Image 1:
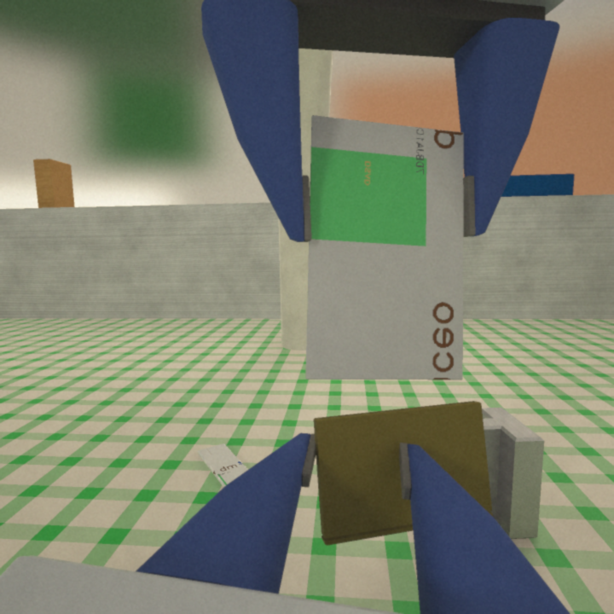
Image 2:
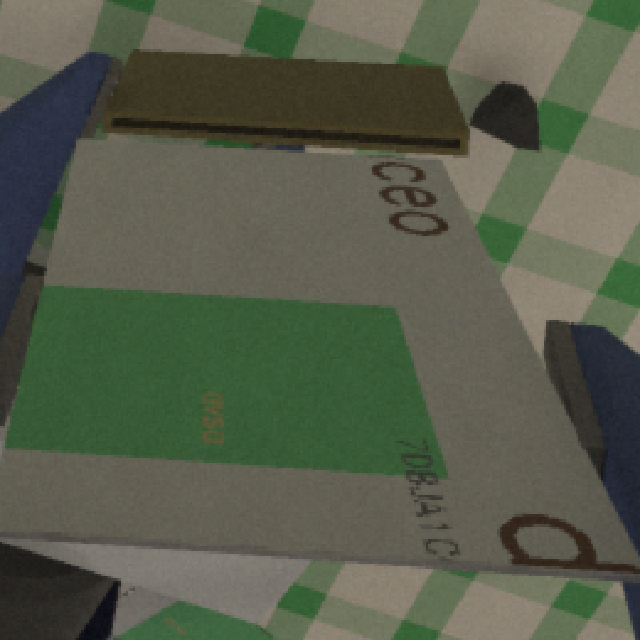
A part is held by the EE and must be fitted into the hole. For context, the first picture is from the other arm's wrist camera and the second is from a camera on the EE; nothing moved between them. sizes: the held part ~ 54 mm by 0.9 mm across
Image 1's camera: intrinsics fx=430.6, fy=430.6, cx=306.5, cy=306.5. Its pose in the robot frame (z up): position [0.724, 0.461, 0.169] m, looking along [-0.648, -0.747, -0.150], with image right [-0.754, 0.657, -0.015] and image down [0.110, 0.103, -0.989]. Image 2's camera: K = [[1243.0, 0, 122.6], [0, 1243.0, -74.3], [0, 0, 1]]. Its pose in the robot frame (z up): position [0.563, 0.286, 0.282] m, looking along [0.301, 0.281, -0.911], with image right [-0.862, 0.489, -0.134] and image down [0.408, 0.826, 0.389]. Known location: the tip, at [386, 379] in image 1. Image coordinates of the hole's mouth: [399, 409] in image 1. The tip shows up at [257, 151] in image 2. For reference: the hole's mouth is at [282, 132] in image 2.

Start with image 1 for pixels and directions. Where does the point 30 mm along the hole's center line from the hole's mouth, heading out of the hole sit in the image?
[391, 318]
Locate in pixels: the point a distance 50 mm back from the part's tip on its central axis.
[388, 229]
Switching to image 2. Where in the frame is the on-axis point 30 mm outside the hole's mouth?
[279, 205]
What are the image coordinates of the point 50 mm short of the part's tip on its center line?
[281, 326]
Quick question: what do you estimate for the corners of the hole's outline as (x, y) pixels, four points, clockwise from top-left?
[116, 117], [454, 139], [454, 148], [116, 126]
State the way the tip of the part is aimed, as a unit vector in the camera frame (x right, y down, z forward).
[0.05, -0.21, 0.98]
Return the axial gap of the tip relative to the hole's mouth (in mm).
10 mm
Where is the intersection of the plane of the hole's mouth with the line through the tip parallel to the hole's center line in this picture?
[259, 129]
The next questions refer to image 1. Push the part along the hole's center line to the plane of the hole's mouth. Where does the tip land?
[389, 410]
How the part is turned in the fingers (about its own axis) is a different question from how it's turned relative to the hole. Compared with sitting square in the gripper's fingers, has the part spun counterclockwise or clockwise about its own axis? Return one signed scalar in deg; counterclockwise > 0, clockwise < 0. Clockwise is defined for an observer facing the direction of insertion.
-1
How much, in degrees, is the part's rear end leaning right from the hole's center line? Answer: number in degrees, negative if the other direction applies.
6
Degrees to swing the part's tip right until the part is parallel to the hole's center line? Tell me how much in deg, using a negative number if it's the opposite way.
6
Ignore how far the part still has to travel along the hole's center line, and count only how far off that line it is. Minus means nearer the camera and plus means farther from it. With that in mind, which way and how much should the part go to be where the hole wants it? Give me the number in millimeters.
+1 mm
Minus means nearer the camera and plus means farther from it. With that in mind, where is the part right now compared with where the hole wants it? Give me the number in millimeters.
-1 mm
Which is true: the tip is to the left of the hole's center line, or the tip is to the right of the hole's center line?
Left
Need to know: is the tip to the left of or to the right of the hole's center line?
Left
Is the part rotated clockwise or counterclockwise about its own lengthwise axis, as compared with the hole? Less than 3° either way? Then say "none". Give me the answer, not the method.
none
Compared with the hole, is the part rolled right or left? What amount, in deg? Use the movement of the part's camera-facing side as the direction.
Left, 1°
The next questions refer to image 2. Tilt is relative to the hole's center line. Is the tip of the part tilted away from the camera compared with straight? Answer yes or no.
no
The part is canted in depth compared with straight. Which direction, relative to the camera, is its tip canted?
Toward the camera
